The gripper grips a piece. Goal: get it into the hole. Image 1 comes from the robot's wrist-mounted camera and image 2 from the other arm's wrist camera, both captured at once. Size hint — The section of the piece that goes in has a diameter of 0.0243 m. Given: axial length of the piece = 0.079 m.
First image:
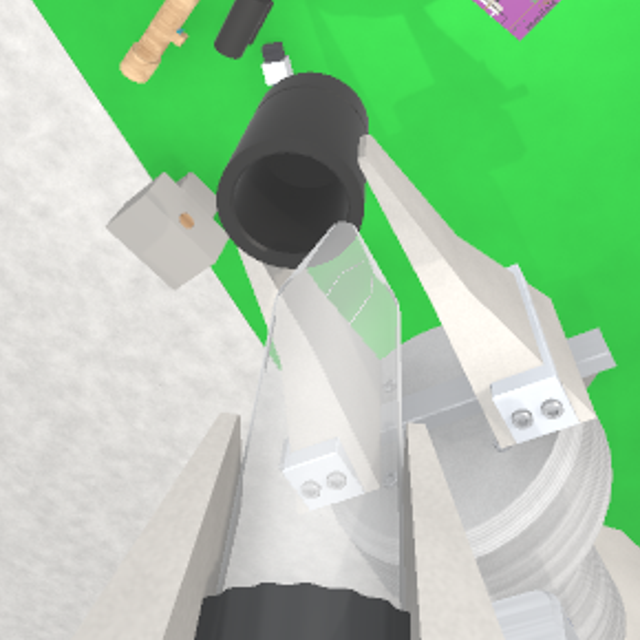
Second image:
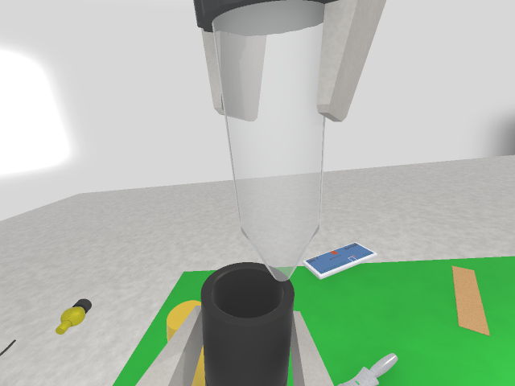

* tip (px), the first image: (343, 232)
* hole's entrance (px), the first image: (290, 206)
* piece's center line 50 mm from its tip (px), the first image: (323, 460)
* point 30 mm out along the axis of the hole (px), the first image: (268, 283)
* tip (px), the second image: (281, 274)
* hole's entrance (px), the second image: (248, 288)
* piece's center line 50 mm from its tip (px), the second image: (274, 125)
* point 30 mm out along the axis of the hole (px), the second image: (249, 215)
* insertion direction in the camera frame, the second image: [-0.02, 0.96, 0.27]
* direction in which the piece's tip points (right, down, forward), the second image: [0.08, 0.90, 0.43]
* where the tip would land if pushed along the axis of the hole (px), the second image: (280, 301)
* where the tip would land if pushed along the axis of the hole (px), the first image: (346, 207)

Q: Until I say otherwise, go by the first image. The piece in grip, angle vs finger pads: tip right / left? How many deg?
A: 0 deg

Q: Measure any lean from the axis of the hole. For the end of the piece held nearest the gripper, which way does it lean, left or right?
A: right

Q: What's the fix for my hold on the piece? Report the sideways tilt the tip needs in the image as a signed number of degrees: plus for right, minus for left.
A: 2°

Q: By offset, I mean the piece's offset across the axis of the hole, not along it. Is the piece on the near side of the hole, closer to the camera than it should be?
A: Yes

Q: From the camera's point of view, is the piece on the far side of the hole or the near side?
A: The near side

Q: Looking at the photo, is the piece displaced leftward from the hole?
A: No

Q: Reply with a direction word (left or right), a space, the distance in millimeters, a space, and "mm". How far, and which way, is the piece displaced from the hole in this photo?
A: right 13.3 mm

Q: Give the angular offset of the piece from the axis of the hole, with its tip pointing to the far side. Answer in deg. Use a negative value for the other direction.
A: -11

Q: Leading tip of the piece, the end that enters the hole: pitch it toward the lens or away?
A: Away

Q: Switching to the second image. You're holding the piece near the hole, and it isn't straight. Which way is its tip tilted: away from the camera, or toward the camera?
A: away

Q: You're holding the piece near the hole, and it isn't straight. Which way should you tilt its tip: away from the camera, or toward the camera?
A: toward

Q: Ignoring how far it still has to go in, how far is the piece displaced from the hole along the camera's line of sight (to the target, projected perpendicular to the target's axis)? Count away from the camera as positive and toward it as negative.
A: -6.0 mm

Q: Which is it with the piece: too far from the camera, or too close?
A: Too close to the camera, 6.0 mm.
